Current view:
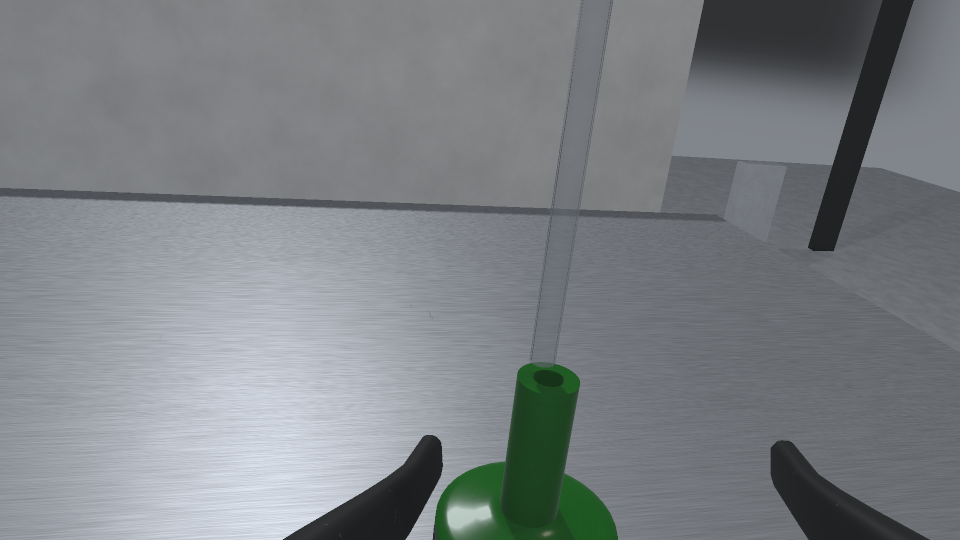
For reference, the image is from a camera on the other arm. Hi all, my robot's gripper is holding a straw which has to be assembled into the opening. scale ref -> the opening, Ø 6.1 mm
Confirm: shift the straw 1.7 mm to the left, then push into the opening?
No. That move goes the wrong way. Shift the straw 1.7 mm to the right. Then slide it straight in.
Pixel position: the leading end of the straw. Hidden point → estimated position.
[542, 360]
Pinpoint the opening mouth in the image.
[548, 378]
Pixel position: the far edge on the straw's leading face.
[543, 354]
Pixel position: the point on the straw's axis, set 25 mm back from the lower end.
[561, 236]
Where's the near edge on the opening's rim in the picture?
[547, 386]
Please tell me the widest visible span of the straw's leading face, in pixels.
26
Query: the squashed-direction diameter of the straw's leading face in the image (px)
12
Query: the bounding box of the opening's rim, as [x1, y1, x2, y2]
[532, 369, 564, 386]
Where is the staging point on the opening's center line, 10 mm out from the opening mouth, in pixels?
[555, 331]
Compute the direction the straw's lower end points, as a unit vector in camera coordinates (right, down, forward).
[-0.10, 0.93, 0.37]
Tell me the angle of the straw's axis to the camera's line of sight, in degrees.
61
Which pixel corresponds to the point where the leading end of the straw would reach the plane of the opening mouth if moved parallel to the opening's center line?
[540, 376]
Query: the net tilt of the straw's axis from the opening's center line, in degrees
0
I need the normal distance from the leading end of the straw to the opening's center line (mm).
1.7
